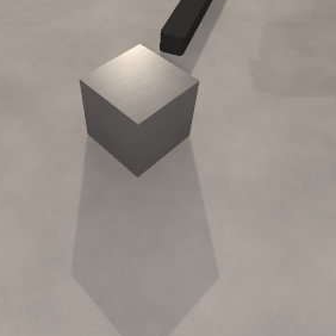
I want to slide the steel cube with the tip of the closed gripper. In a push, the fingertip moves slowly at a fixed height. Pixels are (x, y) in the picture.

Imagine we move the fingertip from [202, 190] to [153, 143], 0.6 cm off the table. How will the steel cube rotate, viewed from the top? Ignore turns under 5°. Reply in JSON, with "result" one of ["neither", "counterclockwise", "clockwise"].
{"result": "neither"}
